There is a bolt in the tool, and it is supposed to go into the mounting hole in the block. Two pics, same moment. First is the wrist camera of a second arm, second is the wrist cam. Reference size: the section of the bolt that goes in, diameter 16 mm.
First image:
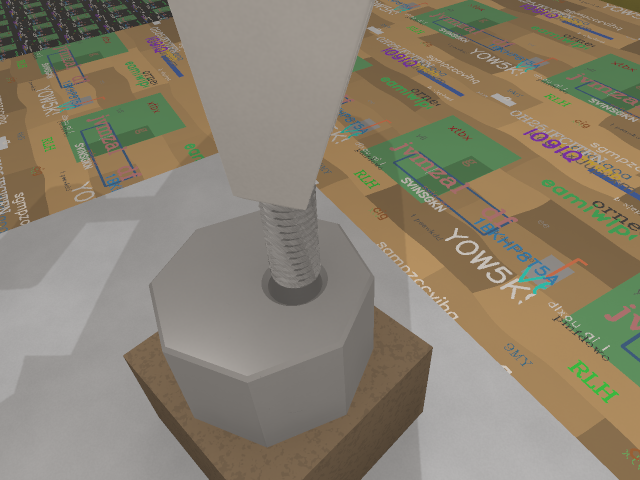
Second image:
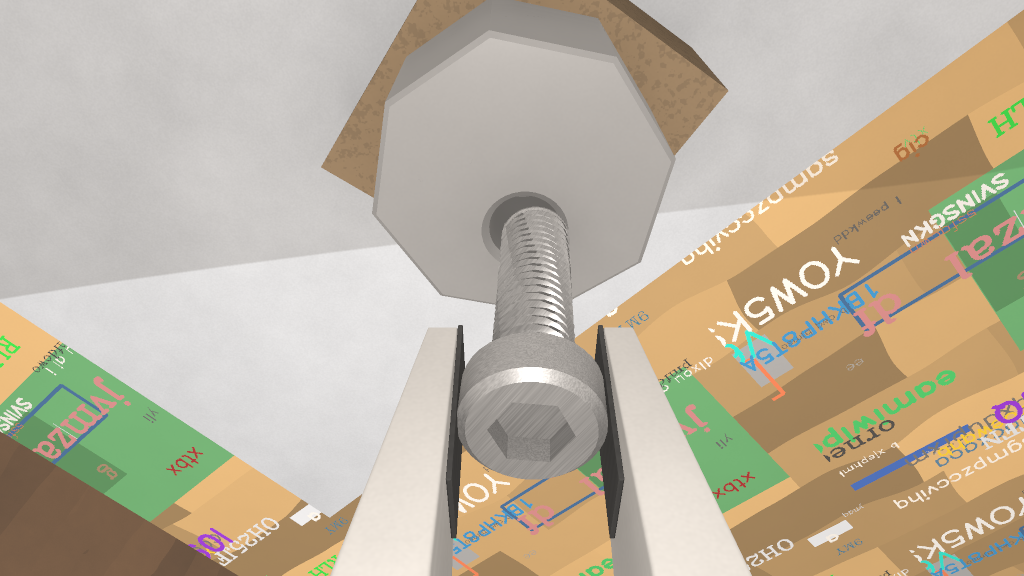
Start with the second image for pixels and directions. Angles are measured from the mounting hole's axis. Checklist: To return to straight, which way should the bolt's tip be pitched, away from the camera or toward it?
The tip should be pitched 2° away from the camera.

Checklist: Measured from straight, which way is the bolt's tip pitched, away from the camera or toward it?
The tip is pitched 2° toward the camera.

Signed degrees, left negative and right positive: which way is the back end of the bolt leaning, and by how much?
-2°

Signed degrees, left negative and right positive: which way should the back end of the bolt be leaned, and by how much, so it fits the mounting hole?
+2°

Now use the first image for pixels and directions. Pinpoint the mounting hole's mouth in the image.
(294, 279)

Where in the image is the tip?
(295, 269)

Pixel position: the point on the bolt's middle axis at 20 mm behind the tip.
(290, 223)

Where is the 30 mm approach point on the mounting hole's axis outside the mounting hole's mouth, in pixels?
(283, 205)

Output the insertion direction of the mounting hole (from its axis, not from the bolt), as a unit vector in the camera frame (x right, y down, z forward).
[0.06, 0.72, 0.69]

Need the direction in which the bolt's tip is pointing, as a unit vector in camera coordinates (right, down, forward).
[0.04, 0.69, 0.72]

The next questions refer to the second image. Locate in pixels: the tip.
(535, 234)

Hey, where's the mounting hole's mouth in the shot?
(524, 231)

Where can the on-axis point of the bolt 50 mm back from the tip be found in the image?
(532, 371)

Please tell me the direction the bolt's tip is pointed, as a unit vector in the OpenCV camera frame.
[0.04, -0.54, 0.84]

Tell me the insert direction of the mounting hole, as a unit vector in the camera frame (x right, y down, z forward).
[0.00, -0.52, 0.86]

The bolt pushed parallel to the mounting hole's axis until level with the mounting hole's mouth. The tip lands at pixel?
(535, 231)

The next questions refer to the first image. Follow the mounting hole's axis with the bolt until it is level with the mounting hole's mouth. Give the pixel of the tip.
(296, 274)
